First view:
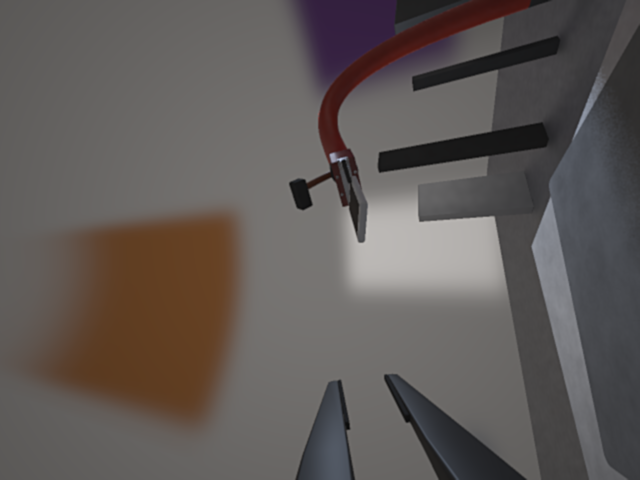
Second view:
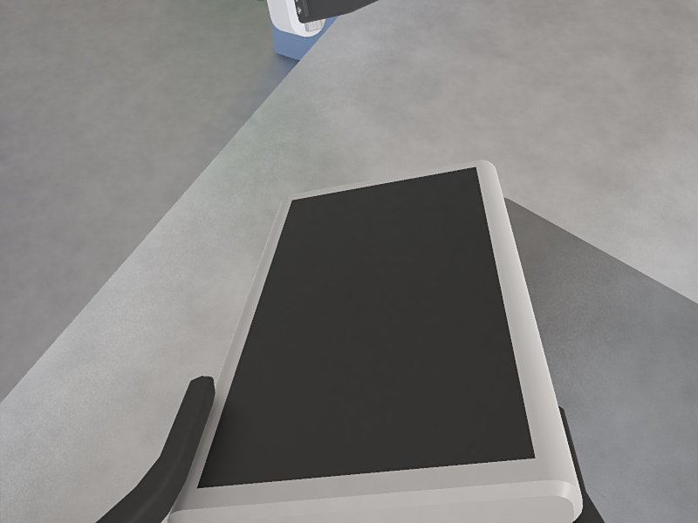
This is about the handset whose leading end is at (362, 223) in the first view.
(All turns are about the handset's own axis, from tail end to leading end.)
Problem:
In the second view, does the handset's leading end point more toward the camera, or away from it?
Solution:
Away

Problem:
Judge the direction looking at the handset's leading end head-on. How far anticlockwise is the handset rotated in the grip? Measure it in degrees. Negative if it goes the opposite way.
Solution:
-15

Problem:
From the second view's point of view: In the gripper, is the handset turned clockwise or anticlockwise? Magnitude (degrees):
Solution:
15° anticlockwise
